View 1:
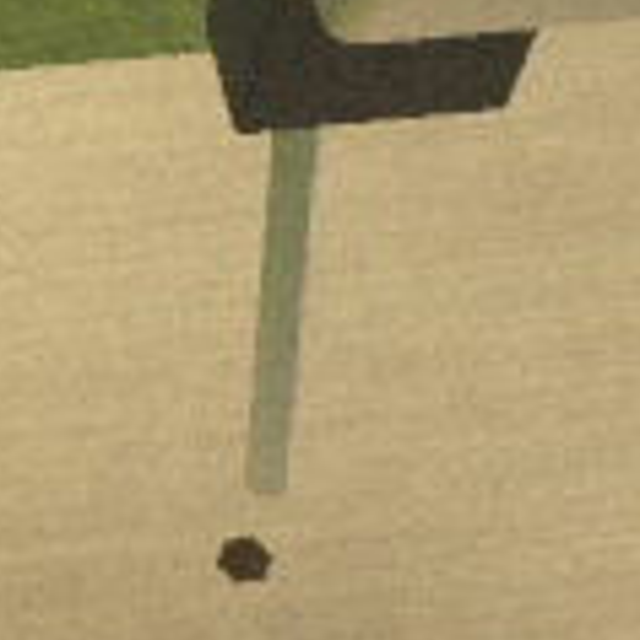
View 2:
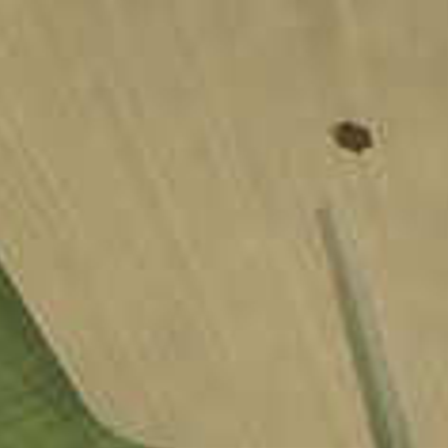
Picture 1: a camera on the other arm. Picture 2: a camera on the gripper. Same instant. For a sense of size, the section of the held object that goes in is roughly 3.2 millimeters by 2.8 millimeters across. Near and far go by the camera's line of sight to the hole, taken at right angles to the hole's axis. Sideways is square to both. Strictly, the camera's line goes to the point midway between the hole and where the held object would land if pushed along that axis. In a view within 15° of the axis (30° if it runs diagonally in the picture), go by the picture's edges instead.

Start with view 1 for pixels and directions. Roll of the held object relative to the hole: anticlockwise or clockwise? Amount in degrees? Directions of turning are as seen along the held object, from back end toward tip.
Hard to tell from this view: somewhere between 21° clockwise and 7° anticlockwise. I'd look again from closer, or from another side.
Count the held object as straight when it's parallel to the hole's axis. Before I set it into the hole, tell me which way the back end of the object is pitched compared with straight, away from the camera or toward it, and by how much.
Away from the camera by 19°
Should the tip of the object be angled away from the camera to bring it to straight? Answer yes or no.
yes
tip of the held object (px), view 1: (266,486)
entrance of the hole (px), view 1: (244,559)
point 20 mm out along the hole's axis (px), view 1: (282,405)
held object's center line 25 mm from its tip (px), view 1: (294,171)
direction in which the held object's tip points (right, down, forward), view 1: [-0.06, 0.84, 0.53]
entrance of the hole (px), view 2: (351,138)
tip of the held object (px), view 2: (332,213)
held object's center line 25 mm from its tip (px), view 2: (387,423)
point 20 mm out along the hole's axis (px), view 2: (309,292)
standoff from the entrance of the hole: 10 mm
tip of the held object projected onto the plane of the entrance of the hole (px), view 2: (352,140)
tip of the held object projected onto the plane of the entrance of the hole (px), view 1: (248,558)
